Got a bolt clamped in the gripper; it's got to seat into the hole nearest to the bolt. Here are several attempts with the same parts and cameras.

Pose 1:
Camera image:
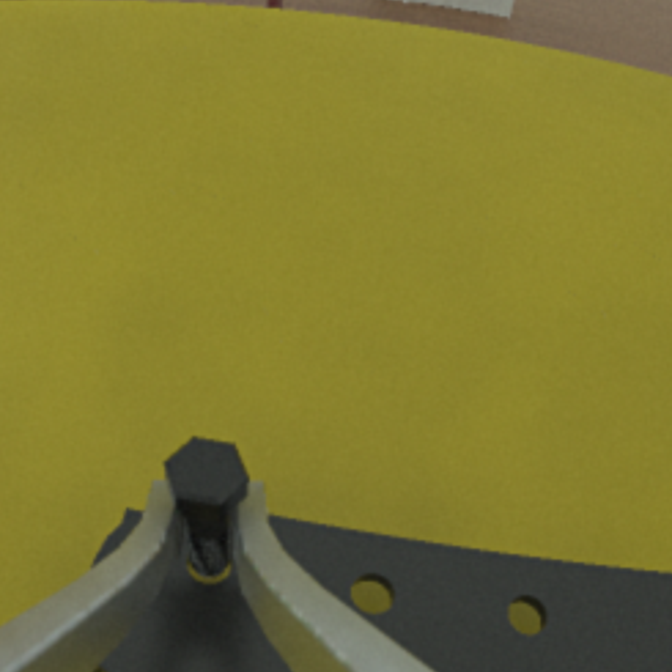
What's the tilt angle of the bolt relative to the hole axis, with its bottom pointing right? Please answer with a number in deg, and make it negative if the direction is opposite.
2

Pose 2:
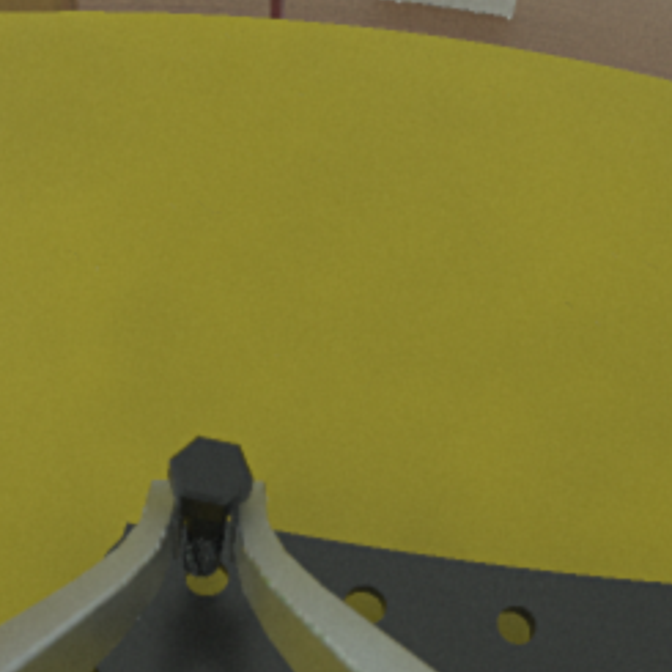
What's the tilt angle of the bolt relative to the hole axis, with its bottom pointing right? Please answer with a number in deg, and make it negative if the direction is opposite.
-3
